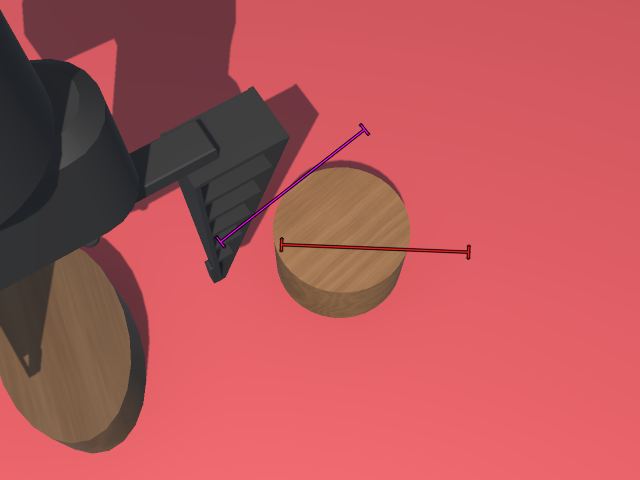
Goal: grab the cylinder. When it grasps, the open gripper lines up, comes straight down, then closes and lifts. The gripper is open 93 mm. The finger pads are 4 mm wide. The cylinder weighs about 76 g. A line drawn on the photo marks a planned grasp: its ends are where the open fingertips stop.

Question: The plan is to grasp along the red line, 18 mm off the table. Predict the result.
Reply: A finger hits the cylinder on the way in.
